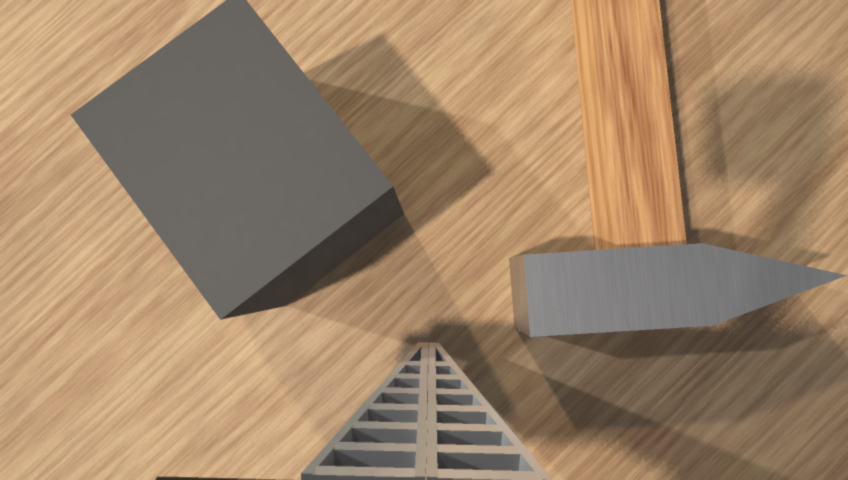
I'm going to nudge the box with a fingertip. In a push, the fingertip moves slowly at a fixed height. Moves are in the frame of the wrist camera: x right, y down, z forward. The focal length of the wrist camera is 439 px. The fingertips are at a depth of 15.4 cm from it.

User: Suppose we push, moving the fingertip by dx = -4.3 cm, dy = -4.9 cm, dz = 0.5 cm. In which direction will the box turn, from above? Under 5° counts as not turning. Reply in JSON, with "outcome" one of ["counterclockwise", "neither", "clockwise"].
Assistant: {"outcome": "neither"}

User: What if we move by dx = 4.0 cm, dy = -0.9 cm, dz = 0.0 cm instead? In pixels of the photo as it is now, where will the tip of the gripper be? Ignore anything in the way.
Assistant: (542, 329)

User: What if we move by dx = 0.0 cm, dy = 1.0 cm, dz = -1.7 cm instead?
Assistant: (428, 400)

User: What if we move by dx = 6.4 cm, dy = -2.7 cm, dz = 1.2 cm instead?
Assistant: (596, 274)
